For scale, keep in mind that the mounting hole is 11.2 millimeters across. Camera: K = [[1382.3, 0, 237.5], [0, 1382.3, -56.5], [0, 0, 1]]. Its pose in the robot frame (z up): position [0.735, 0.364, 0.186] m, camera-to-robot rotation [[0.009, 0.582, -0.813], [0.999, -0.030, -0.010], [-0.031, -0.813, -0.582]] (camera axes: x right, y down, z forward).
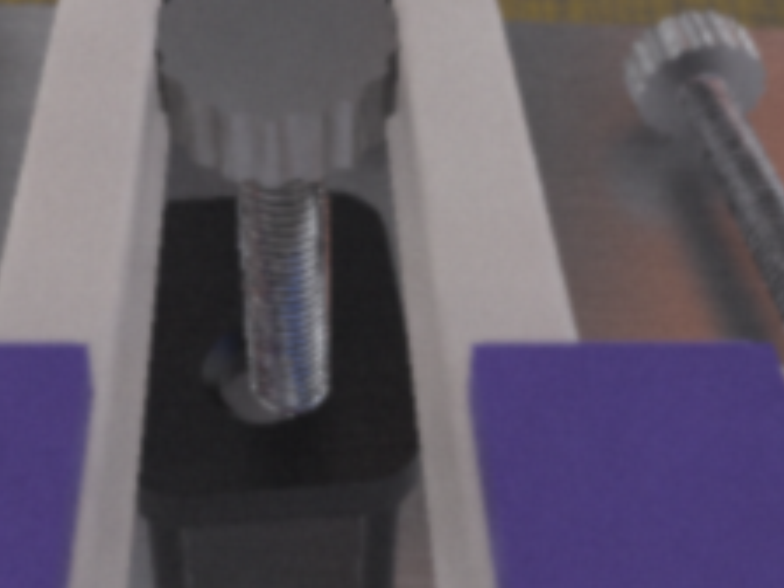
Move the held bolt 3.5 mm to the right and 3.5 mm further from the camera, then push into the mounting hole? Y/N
No. That move goes the wrong way. Swing the held bolt's tail end 5° further from the camera, pivoting on its tip. Move the held bolt 3.5 mm to the left and 3.5 mm further from the camera. Then push it straight in.
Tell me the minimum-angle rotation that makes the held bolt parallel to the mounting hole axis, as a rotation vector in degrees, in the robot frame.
[-1, -5, 0]
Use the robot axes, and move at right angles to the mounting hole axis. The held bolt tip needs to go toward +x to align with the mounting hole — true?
no
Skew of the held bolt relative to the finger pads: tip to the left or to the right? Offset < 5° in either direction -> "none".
none
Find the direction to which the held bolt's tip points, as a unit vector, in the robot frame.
[-0.09, 0.02, -1.00]
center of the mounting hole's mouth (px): (261, 371)
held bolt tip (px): (290, 381)
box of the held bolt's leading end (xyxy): [252, 347, 328, 416]
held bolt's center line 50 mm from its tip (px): (279, 113)
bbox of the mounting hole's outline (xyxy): [218, 336, 305, 408]
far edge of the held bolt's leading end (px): (288, 347)
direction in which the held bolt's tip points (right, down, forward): [0.05, 0.75, 0.66]
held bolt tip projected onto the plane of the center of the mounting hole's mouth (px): (290, 394)
